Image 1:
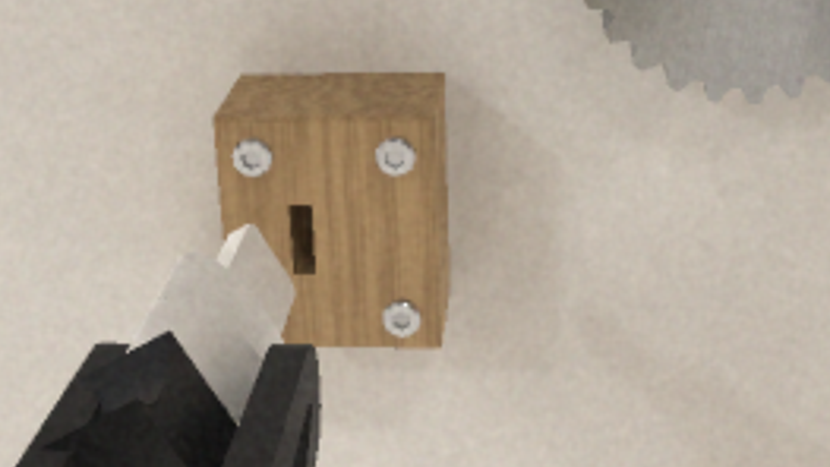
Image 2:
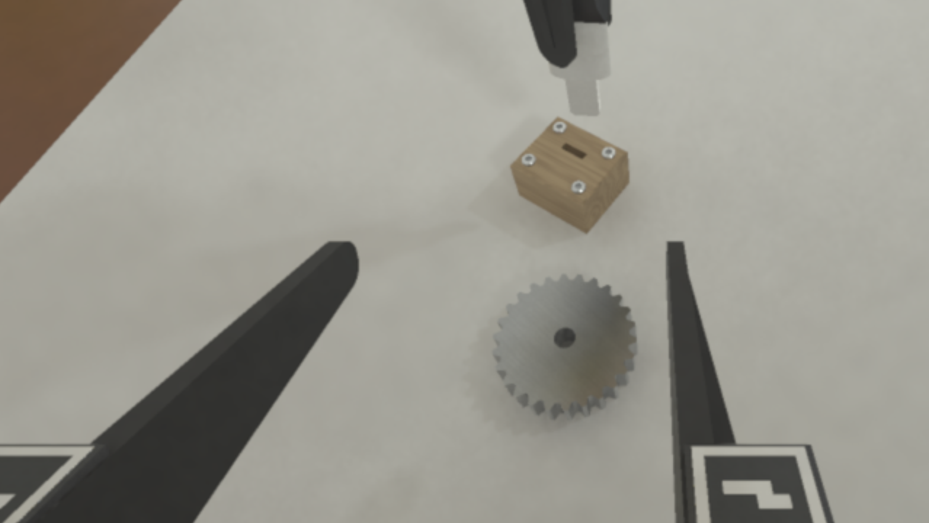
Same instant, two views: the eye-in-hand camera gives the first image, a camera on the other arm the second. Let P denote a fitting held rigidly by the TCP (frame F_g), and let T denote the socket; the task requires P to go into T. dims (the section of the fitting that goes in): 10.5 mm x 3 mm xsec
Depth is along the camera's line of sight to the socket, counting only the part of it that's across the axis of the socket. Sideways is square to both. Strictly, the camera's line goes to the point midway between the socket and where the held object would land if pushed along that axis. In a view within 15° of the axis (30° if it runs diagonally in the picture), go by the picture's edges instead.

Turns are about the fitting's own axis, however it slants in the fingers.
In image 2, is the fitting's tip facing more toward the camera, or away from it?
Away
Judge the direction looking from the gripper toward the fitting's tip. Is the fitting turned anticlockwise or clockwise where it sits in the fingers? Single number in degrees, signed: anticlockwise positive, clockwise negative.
+29
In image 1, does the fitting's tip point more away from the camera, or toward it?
Away
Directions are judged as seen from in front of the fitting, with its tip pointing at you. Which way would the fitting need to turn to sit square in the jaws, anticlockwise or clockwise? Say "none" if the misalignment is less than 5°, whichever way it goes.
Anticlockwise
